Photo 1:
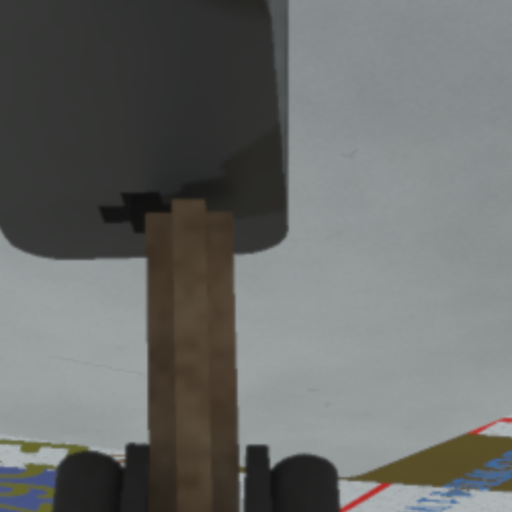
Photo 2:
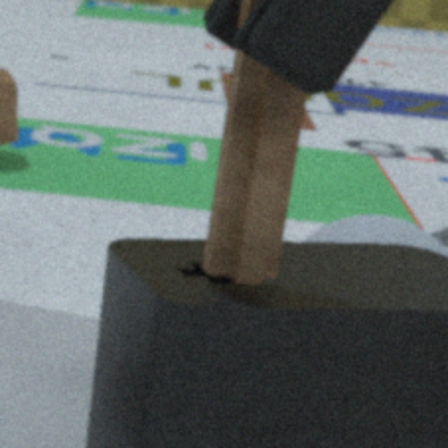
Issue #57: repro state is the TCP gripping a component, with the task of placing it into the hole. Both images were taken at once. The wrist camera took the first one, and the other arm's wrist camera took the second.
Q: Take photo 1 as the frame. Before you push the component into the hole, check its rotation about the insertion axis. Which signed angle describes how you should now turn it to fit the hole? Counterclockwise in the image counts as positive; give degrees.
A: +6°

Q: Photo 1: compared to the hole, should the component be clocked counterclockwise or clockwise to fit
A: counterclockwise

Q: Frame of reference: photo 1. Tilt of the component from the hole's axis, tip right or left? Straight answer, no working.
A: Left

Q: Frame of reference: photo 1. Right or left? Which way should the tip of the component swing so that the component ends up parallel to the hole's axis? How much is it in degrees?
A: 2° right

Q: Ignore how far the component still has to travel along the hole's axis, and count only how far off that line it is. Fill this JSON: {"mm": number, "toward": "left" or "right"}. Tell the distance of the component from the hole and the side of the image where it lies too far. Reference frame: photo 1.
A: {"mm": 4.2, "toward": "right"}

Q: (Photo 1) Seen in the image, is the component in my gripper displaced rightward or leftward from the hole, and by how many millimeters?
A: Rightward, 4.2 mm

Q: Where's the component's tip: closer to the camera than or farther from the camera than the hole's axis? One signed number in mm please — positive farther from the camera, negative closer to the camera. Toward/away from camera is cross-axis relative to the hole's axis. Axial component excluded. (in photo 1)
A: -1.9

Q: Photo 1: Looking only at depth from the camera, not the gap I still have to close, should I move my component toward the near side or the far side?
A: Toward the far side.
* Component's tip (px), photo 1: (189, 219)
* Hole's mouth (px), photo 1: (146, 213)
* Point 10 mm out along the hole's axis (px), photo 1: (144, 310)
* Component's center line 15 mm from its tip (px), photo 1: (192, 368)
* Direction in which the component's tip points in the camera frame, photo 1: [-0.02, -0.98, 0.21]
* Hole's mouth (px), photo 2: (214, 272)
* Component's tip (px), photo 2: (239, 272)
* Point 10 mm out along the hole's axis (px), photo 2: (225, 193)
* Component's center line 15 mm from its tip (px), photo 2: (258, 150)
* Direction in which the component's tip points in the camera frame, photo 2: [-0.09, 0.94, 0.31]
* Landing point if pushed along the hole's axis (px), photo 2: (237, 283)
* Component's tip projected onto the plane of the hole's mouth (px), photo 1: (189, 205)

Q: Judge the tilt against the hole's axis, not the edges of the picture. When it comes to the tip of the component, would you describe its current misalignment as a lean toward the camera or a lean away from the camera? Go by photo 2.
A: Away

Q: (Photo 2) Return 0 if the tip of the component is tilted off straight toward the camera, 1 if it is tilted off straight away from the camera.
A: 1
